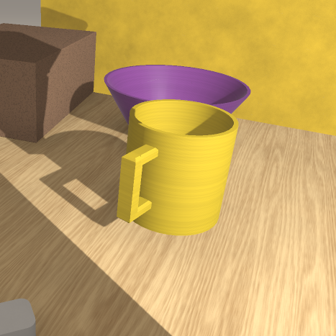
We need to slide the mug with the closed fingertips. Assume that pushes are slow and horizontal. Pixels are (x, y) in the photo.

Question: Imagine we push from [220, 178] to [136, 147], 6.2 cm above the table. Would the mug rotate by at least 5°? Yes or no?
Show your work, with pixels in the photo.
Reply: In the photo, it goes mostly left.
The center of mass is at [170, 173]. Projected to the push's height, it's at [175, 144].
The push's line passes below the center of mass.
Pushing left, below the center of mass, turns it clockwise.
Answer: Yes
